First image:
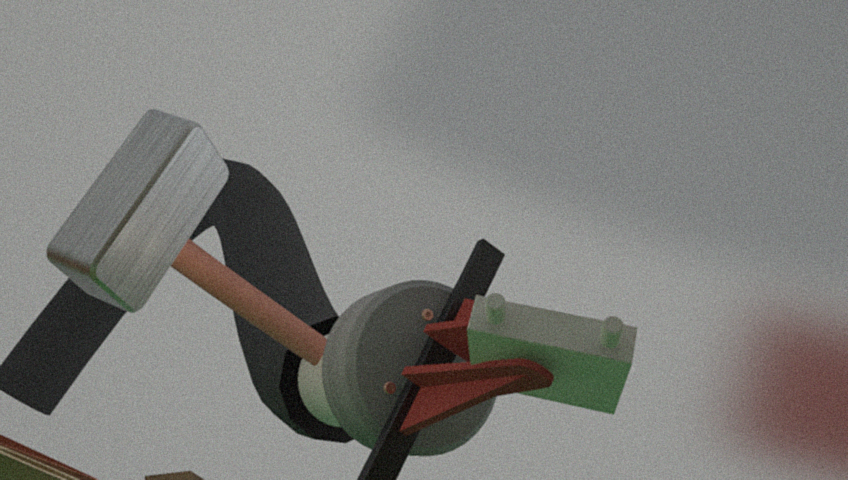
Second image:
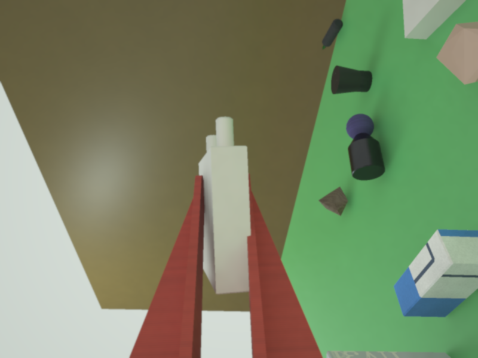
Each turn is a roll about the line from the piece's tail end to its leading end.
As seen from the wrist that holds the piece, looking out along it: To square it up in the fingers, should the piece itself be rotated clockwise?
No
